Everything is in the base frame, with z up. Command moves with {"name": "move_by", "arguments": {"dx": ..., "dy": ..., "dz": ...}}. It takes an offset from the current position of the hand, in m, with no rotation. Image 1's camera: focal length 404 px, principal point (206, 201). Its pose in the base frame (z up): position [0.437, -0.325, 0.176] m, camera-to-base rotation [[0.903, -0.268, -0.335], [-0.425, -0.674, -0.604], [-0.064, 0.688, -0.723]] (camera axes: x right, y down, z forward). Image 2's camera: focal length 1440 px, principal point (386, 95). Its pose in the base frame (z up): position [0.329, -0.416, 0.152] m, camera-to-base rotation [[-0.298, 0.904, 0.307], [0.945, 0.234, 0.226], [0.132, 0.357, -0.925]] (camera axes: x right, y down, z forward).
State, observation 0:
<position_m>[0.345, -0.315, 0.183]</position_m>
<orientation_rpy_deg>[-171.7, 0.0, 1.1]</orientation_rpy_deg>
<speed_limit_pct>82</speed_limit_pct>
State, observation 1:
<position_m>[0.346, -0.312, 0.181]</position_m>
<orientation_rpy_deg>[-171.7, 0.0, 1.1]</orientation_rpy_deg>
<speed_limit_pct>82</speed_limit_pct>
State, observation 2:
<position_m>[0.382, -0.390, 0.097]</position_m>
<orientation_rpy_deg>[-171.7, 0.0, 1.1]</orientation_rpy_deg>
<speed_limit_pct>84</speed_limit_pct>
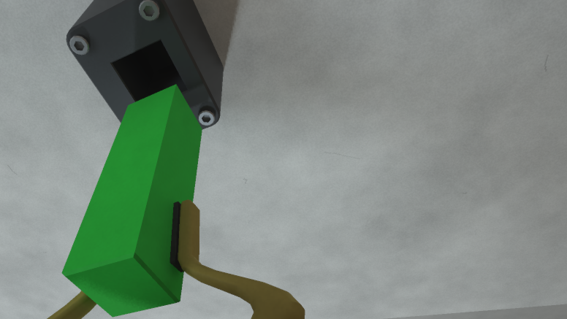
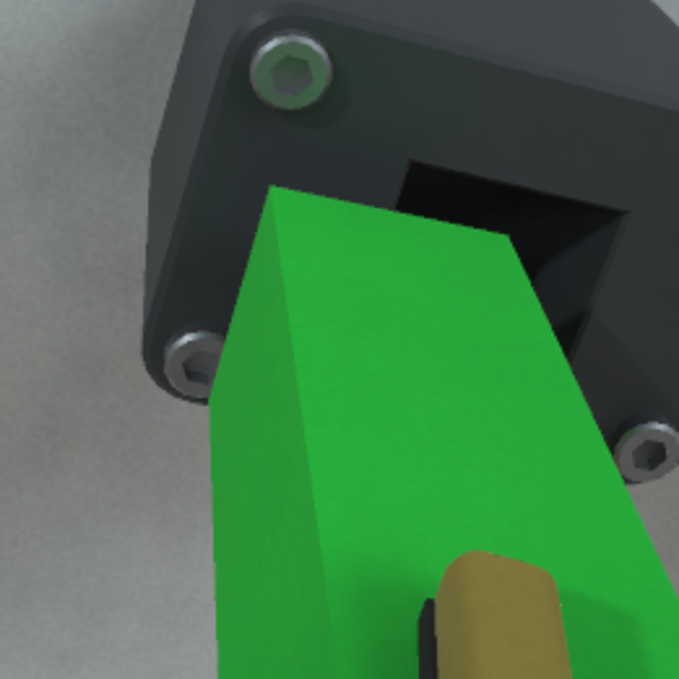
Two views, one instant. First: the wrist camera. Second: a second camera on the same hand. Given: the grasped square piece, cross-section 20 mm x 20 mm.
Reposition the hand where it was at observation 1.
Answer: {"name": "move_by", "arguments": {"dx": -0.036, "dy": 0.078, "dz": 0.084}}
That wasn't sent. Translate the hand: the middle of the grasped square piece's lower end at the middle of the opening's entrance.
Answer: {"name": "move_by", "arguments": {"dx": -0.001, "dy": 0.013, "dz": -0.008}}
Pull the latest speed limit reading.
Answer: 84%
